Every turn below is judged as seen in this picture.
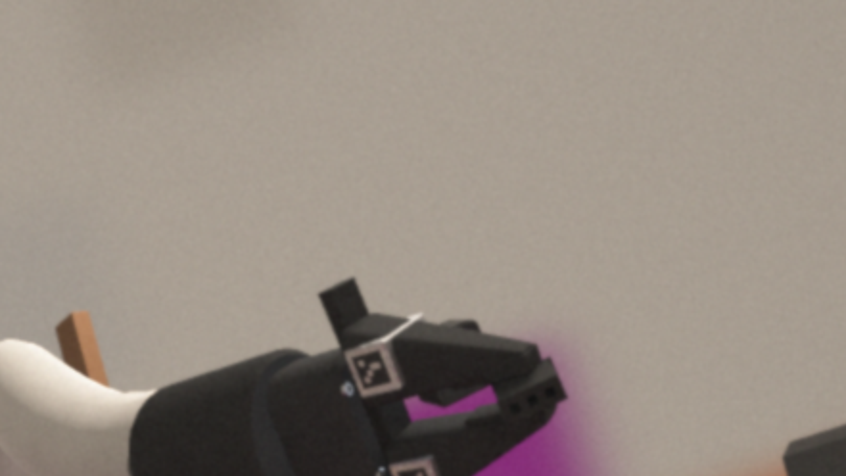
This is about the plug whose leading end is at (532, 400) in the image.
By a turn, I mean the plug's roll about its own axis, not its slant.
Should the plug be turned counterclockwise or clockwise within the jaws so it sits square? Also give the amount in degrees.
Clockwise, 5.5 deg

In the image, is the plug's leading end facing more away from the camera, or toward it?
Toward

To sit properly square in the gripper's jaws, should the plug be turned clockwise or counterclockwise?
Clockwise
